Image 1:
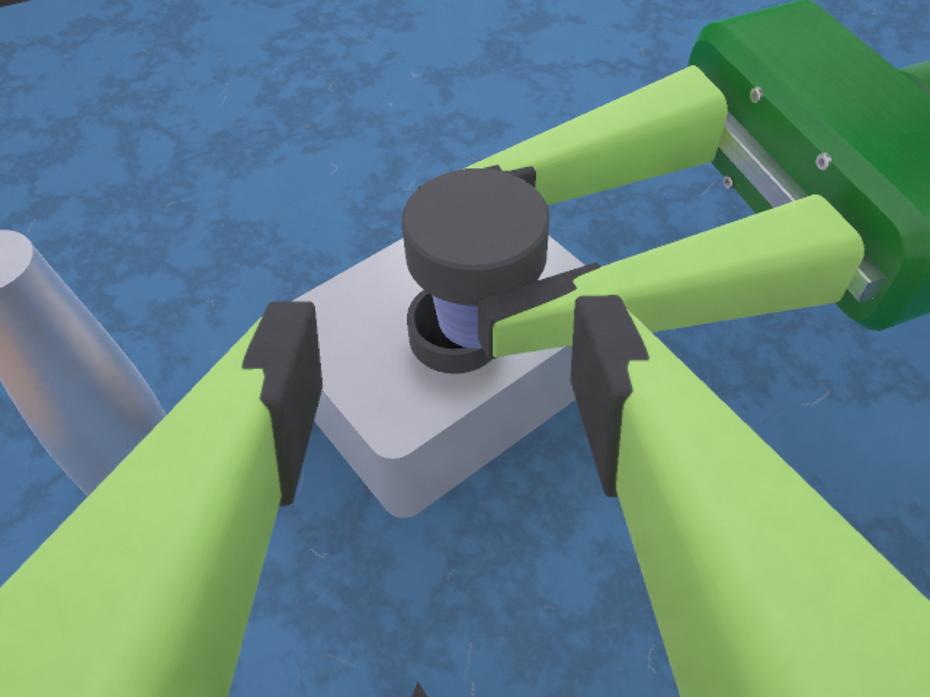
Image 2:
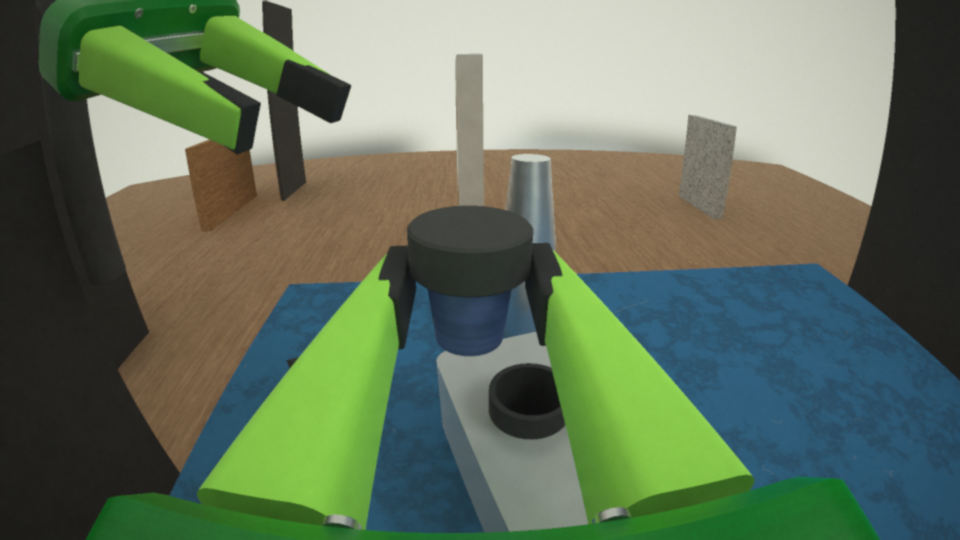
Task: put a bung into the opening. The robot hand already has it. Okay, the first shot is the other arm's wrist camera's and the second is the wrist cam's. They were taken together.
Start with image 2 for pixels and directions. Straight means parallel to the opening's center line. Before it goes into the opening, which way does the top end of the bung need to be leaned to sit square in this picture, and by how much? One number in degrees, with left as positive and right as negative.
2°
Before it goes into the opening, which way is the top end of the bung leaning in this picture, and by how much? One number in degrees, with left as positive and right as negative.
-2°
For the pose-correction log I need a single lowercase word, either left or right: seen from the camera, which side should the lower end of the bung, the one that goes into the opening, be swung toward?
right
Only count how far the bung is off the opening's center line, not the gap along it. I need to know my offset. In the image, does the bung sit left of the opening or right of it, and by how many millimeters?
Left of it, 24 mm
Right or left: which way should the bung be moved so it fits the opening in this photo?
right
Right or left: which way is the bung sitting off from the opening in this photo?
left
